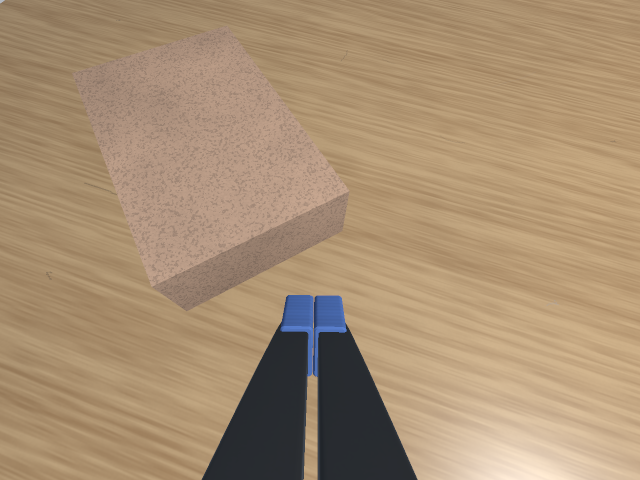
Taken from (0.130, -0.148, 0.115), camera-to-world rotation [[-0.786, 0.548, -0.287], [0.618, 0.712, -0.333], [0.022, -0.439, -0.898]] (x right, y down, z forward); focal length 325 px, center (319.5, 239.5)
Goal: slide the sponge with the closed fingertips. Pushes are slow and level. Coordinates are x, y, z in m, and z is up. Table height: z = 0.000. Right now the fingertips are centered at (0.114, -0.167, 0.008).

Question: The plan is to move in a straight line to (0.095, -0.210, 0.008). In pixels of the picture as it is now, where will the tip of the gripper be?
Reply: (285, 200)

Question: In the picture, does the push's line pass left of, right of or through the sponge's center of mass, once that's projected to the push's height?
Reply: Right of it

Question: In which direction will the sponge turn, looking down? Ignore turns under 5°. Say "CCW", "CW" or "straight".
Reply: CCW

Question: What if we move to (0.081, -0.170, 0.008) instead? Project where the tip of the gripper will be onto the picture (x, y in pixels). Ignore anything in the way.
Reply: (381, 254)

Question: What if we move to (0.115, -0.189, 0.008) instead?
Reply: (274, 267)
